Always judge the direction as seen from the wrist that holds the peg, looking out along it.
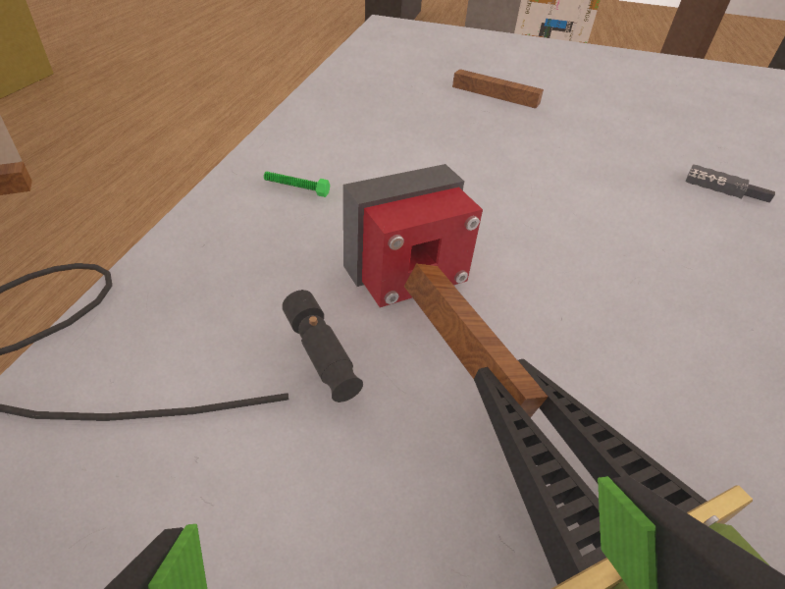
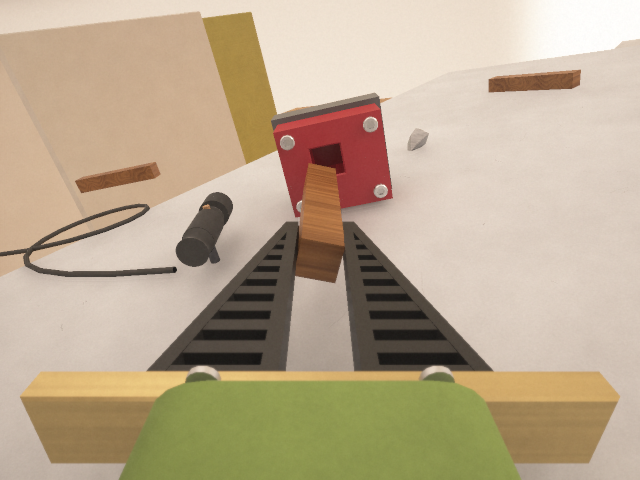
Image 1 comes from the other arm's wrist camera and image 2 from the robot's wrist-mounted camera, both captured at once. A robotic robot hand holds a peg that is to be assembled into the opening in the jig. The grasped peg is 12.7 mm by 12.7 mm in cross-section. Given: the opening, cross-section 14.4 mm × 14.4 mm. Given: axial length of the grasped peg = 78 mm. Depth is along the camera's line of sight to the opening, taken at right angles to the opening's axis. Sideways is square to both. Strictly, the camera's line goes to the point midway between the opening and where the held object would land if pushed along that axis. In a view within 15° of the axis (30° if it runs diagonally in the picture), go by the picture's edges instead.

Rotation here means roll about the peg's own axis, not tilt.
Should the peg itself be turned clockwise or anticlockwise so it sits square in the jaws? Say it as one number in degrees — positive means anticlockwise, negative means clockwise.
12
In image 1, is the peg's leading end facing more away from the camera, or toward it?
away
